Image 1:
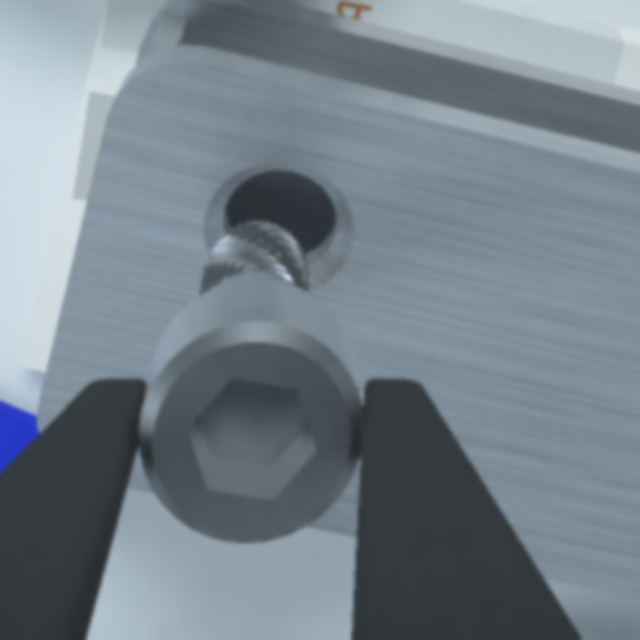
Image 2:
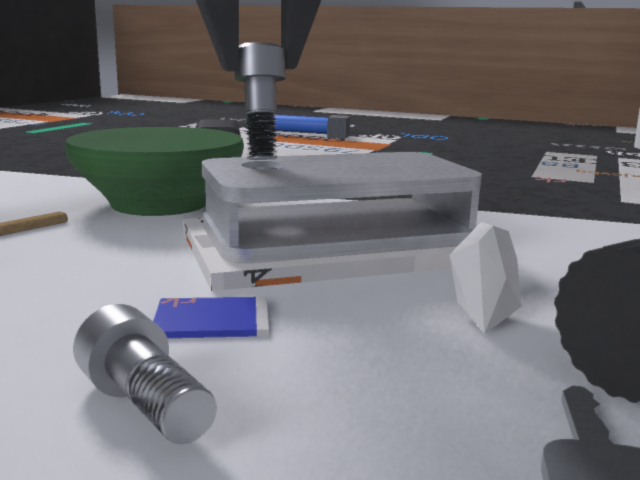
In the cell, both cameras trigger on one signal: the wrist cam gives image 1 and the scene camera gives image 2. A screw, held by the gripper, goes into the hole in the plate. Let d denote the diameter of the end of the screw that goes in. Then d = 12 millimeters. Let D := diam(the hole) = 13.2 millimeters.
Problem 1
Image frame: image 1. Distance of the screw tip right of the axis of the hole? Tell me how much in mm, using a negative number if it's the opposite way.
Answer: -1.8

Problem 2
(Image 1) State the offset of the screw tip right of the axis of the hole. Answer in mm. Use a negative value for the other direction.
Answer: -1.8

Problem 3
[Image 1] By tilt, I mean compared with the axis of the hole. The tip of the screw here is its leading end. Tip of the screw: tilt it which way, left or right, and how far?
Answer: 3° to the right

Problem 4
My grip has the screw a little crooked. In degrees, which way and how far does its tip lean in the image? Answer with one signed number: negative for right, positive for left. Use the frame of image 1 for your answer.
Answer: 3°

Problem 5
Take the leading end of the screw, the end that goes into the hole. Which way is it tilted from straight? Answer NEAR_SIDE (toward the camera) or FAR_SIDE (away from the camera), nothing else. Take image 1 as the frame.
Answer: FAR_SIDE

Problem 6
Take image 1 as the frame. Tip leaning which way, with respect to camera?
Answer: Away from the camera.

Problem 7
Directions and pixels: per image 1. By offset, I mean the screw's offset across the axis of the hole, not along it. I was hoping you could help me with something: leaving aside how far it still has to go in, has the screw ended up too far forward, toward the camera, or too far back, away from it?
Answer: back
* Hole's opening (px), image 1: x=278, y=230
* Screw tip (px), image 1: x=256, y=271
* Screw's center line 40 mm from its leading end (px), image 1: x=252, y=435
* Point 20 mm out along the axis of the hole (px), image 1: x=263, y=333
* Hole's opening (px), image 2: x=263, y=164
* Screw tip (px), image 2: x=262, y=159
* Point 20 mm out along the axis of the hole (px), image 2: x=263, y=111
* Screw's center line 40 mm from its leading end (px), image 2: x=259, y=49
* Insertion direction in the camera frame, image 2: [-0.02, 0.96, 0.29]
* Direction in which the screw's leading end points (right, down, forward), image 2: [0.02, 1.00, 0.07]
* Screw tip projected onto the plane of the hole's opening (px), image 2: x=262, y=167
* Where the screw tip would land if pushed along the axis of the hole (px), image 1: x=258, y=257
